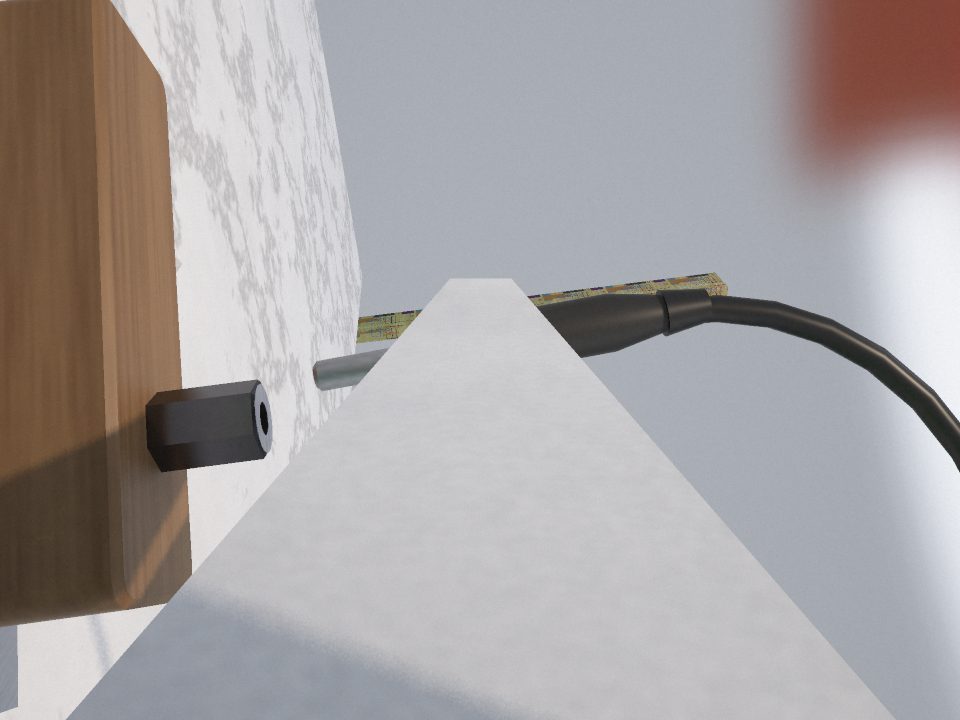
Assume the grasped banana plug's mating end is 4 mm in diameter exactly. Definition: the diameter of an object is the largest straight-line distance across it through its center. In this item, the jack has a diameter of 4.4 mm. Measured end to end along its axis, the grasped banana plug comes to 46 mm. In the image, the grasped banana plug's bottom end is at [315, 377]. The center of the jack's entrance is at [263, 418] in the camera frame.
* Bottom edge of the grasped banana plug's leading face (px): [317, 387]
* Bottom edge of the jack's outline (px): [265, 435]
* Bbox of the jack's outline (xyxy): [259, 401, 267, 435]
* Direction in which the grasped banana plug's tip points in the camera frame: [-0.98, 0.18, -0.05]
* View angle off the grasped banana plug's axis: 82°
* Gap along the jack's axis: 7.5 mm
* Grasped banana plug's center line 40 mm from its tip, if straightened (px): [619, 338]
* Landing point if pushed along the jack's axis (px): [257, 384]
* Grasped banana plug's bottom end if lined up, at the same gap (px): [320, 410]
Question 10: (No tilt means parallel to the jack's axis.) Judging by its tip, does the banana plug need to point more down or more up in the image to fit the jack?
up
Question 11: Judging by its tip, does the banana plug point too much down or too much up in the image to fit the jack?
down
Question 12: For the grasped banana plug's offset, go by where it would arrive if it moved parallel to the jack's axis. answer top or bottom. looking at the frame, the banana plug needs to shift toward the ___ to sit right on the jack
bottom
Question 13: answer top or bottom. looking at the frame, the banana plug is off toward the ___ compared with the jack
top
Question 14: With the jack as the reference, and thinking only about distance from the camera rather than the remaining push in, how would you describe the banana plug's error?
Closer to the camera than the target
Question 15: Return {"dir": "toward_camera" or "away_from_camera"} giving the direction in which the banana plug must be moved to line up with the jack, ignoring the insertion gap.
{"dir": "away_from_camera"}
